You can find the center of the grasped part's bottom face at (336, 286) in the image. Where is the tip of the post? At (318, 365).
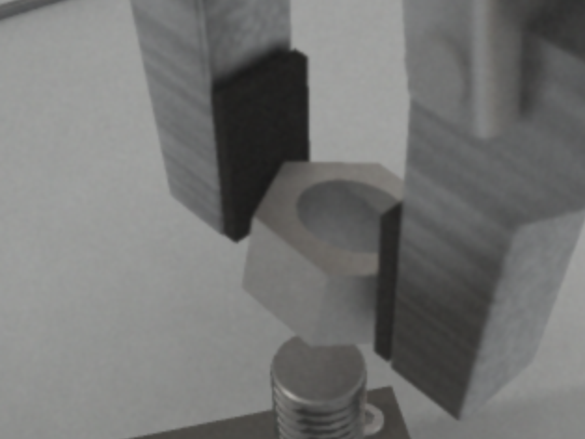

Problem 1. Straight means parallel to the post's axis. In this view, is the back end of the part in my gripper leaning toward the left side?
No

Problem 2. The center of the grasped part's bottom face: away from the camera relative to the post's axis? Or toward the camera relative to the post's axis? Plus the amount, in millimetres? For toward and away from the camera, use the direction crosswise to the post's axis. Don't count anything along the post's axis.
away, 0.7 mm

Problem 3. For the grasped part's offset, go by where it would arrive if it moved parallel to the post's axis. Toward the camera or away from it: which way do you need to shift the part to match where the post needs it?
Toward

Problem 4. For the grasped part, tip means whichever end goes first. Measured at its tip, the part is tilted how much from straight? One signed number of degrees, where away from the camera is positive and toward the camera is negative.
-7°

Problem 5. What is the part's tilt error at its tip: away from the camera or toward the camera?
The tip is off by 7° toward the camera.

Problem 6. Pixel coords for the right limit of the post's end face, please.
(366, 365)

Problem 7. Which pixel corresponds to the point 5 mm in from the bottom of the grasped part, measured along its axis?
(347, 245)

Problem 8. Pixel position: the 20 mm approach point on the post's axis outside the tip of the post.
(317, 223)

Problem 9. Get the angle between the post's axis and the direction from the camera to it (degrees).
38°

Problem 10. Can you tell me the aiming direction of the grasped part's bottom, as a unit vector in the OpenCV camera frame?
[-0.19, 0.72, 0.66]

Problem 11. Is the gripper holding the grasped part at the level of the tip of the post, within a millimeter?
no

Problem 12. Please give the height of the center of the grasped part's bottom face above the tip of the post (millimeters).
11.0 mm

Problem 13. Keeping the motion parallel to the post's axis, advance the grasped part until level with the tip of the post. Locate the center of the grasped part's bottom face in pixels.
(336, 359)

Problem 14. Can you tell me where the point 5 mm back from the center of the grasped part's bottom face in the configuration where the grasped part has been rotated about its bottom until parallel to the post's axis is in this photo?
(337, 249)

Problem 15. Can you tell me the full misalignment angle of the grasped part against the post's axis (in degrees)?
13°
